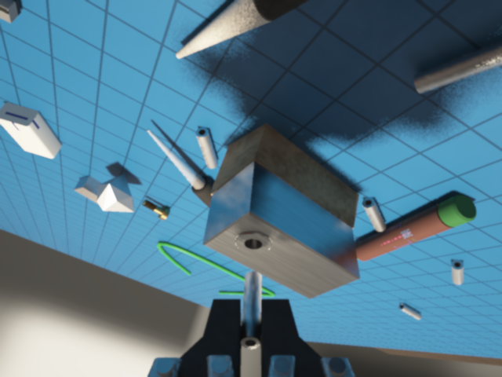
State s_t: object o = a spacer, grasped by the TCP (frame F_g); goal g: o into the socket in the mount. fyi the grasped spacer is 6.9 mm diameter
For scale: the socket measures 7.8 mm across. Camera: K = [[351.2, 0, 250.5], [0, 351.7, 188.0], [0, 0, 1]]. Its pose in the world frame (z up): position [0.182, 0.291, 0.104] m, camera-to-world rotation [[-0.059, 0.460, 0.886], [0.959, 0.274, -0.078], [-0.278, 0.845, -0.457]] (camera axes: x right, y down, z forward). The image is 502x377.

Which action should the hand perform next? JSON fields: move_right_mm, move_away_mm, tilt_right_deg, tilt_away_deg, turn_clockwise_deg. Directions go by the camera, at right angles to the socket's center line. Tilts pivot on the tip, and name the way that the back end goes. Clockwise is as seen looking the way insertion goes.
{"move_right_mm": -1.1, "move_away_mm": -2.3, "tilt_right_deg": -1, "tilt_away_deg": 14, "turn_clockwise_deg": 0}
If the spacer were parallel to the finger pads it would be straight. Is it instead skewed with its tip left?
No
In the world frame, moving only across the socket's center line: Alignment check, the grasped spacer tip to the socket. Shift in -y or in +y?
-y
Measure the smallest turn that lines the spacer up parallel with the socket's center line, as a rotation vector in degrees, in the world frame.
[1, 14, -3]
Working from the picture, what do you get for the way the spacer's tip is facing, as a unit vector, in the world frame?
[0.49, -0.18, -0.85]
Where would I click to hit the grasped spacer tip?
[253, 277]
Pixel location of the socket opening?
[253, 244]
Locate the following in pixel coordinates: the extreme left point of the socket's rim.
[244, 243]
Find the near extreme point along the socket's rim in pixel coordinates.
[253, 238]
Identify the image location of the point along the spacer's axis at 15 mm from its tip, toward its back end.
[252, 307]
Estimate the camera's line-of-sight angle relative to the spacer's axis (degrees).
47
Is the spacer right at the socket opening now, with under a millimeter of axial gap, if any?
No
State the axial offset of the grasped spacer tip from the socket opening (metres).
0.0143
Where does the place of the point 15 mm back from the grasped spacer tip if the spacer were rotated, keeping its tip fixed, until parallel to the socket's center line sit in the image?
[250, 313]
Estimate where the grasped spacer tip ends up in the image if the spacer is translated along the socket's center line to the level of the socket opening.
[255, 247]
